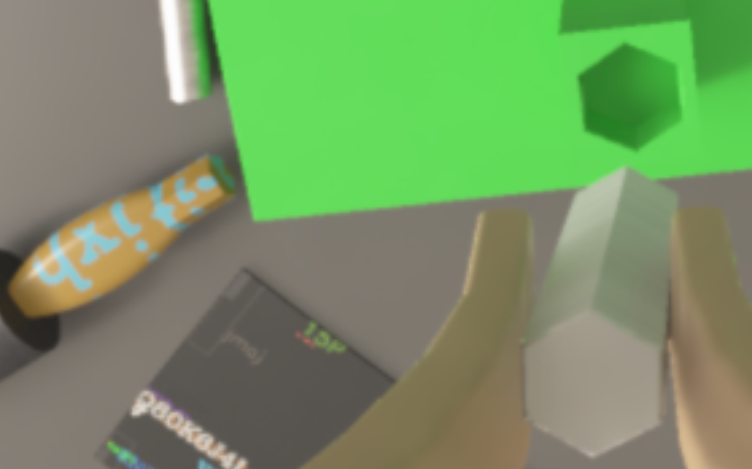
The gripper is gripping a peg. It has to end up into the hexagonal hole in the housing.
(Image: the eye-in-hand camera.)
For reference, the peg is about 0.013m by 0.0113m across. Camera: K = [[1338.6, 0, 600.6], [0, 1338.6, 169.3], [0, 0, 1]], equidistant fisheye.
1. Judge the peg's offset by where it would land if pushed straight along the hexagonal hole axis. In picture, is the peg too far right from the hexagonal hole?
No
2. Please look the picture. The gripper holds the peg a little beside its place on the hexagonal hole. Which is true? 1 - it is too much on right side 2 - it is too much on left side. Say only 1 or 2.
2
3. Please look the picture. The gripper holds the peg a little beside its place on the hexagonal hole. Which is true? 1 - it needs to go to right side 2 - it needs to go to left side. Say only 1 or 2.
1
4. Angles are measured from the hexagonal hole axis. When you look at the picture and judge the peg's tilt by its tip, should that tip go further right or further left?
The tip should go further left.
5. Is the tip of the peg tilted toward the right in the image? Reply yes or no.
yes
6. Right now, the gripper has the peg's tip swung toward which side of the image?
Right
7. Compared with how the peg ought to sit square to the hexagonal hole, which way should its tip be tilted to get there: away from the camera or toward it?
Toward it
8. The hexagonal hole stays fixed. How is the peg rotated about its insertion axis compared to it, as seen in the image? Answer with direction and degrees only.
clockwise 6 degrees
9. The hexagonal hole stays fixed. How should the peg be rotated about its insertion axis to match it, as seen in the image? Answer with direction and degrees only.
counterclockwise 6 degrees
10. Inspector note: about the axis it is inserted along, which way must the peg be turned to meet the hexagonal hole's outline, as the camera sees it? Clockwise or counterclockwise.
counterclockwise
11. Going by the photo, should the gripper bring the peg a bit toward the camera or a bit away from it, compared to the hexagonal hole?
A bit toward the camera, 5 mm.
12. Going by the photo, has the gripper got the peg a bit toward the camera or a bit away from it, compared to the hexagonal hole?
A bit away from the camera, 5 mm.
